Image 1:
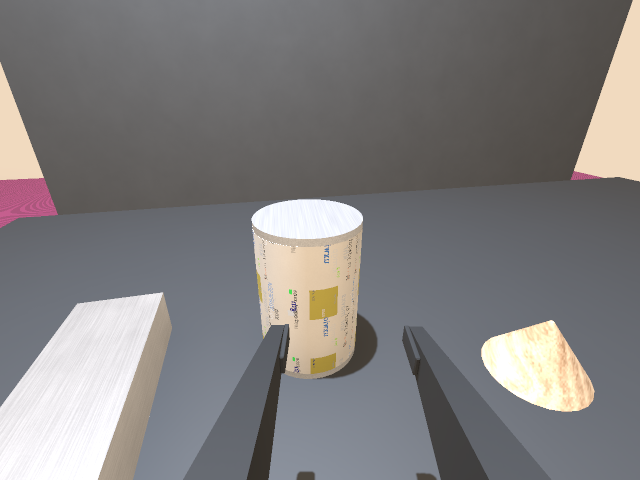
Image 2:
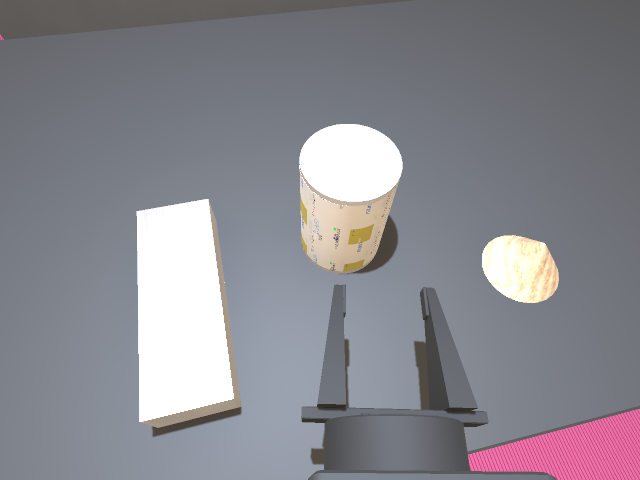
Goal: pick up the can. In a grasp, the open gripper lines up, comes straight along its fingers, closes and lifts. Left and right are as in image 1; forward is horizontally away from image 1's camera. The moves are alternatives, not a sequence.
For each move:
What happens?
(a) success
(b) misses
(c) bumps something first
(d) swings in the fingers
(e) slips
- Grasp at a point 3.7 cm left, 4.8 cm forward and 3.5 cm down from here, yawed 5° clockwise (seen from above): b
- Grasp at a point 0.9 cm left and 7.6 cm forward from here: c
